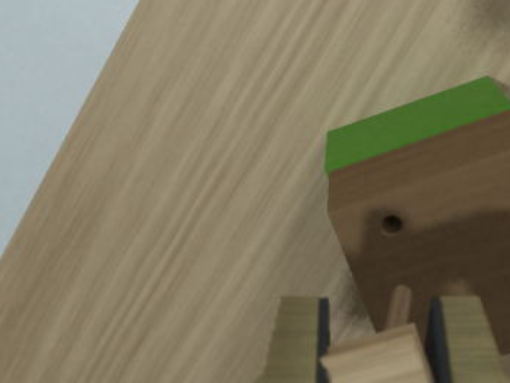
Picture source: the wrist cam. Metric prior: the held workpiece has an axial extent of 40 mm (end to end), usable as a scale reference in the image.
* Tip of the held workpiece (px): (402, 295)
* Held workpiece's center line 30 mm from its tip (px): (387, 365)
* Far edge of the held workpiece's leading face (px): (403, 305)
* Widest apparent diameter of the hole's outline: 20 px
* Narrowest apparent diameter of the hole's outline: 18 px
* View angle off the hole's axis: 29°
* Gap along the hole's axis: 30.3 mm
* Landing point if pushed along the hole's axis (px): (391, 225)
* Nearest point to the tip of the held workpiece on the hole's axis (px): (402, 295)
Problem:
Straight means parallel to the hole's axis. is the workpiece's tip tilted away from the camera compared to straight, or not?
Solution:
yes
